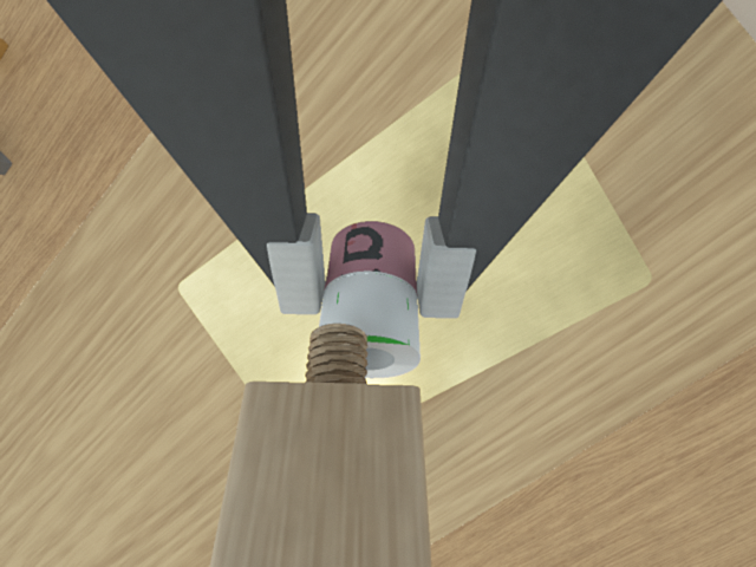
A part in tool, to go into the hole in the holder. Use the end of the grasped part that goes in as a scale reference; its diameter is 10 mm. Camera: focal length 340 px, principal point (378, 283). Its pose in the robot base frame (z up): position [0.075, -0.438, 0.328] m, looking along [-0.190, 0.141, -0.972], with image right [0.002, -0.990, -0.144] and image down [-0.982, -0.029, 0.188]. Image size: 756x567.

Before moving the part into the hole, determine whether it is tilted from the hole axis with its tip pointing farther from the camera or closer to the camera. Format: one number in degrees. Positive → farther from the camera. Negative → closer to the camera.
+1
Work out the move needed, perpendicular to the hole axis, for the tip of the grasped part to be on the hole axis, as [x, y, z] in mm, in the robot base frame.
[-7.4, -3.6, -7.3]
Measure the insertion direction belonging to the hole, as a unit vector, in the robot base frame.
[0.68, 0.08, -0.73]
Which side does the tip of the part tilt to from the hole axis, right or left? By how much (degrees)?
Left, 2°
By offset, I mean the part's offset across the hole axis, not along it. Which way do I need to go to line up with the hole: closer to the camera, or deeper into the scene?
Deeper into the scene.
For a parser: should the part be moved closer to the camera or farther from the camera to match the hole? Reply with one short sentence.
It should be moved farther from the camera.
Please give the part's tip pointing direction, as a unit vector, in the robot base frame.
[0.67, 0.12, -0.73]
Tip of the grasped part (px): (338, 336)
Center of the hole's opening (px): (367, 359)
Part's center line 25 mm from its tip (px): (328, 513)
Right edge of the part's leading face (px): (366, 337)
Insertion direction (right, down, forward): [0.03, -0.81, 0.59]
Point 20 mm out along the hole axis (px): (361, 477)
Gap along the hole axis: 0.4 mm
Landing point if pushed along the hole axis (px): (339, 334)
